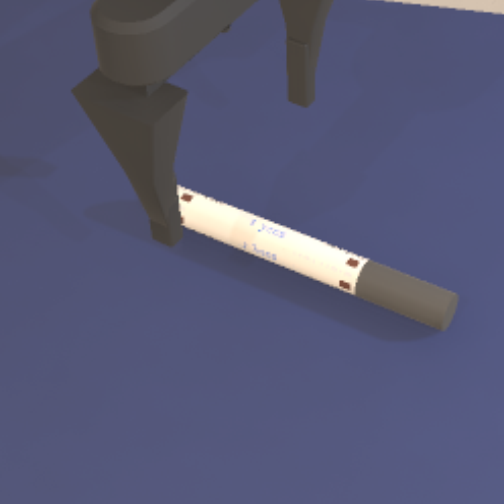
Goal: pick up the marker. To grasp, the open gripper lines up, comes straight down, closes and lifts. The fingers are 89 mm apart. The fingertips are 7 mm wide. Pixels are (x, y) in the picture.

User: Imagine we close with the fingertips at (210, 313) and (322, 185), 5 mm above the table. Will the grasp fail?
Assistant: No
